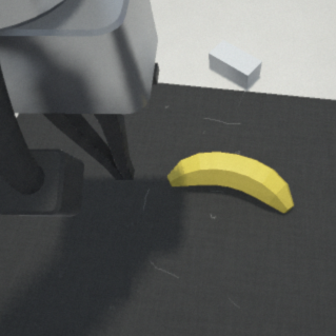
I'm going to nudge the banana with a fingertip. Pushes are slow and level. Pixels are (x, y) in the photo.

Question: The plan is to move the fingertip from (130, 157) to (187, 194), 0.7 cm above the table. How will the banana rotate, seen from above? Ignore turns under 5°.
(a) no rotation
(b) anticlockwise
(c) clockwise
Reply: b
